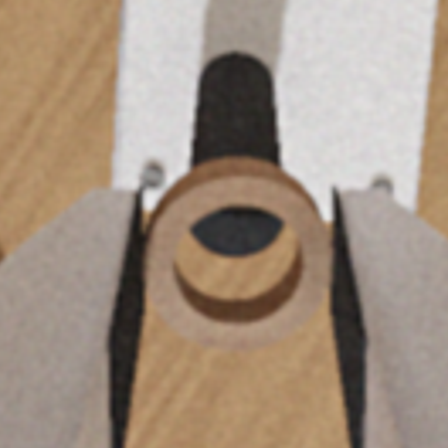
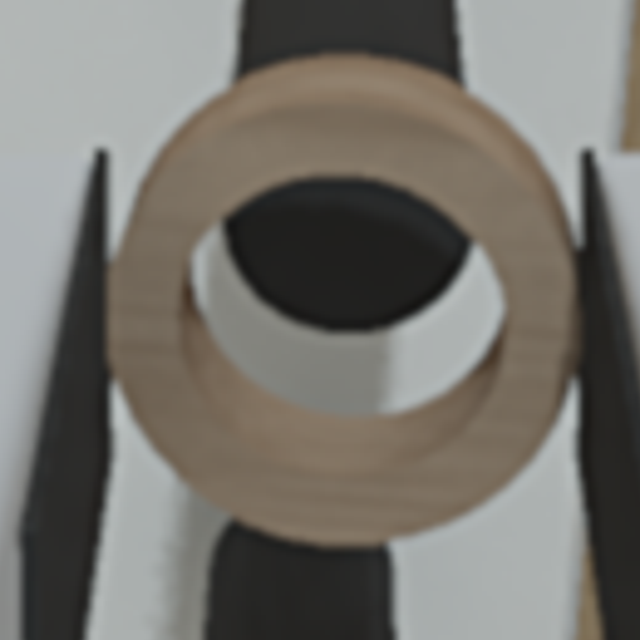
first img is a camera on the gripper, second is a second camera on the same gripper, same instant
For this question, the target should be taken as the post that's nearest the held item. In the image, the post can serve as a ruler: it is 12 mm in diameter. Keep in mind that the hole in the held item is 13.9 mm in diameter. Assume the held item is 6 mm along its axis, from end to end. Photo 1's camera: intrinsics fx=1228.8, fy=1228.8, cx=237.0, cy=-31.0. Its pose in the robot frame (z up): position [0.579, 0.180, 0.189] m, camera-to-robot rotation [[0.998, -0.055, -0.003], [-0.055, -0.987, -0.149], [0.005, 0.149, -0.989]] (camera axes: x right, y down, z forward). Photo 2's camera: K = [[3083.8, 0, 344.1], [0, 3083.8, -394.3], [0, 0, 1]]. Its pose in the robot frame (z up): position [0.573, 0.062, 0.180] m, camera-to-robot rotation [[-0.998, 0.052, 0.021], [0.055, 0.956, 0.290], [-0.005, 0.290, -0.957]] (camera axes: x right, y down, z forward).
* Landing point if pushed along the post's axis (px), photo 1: (235, 215)
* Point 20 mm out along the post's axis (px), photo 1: (235, 293)
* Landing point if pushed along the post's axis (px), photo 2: (350, 204)
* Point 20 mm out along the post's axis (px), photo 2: (350, 423)
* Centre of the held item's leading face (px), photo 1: (235, 242)
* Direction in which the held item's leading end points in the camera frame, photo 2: [0.07, -0.21, 0.97]
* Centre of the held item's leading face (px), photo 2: (350, 270)
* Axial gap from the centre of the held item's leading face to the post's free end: 7 mm

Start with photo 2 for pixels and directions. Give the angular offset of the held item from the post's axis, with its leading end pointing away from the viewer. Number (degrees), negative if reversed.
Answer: 0
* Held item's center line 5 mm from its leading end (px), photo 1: (238, 262)
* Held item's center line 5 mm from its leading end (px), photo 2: (342, 320)
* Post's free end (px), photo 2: (349, 216)
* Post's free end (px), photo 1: (235, 210)

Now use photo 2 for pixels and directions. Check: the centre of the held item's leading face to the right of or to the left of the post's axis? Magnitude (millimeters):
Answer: 0 mm

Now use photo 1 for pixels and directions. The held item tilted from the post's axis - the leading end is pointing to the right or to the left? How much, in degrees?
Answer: Left, 4 deg

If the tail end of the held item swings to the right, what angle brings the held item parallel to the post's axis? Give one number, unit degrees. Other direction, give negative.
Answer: -4
